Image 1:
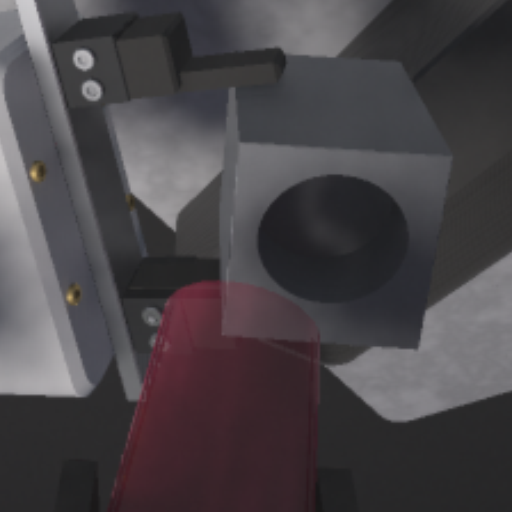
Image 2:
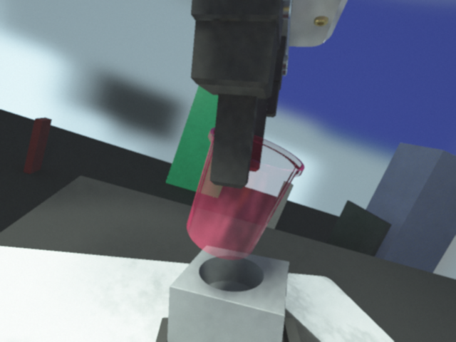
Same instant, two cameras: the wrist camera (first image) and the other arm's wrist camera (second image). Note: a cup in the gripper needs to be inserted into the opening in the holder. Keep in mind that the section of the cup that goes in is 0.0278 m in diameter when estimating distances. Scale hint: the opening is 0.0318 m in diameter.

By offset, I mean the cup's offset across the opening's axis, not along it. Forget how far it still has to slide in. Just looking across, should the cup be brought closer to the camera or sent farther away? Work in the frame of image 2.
farther away
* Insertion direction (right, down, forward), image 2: [-0.07, 0.99, 0.13]
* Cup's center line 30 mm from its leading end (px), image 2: [249, 166]
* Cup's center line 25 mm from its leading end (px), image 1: [217, 481]
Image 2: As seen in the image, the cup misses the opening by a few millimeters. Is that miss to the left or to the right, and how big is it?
To the left, 5.7 mm
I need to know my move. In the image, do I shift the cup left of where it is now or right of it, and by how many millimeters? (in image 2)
Right of it, 5.7 mm
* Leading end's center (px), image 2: [221, 232]
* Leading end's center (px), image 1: [240, 327]
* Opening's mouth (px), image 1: [332, 240]
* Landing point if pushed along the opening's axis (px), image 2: [216, 296]
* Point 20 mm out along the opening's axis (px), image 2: [234, 232]
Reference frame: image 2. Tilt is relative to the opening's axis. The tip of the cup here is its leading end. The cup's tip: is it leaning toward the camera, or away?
away
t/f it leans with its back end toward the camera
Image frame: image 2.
true
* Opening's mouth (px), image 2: [231, 271]
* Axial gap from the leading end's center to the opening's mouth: 27.3 mm
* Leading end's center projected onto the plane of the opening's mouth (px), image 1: [235, 231]
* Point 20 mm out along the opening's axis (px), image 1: [348, 308]
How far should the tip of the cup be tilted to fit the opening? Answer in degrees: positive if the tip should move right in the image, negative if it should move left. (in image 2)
+16.5°
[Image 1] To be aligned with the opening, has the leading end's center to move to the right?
Yes
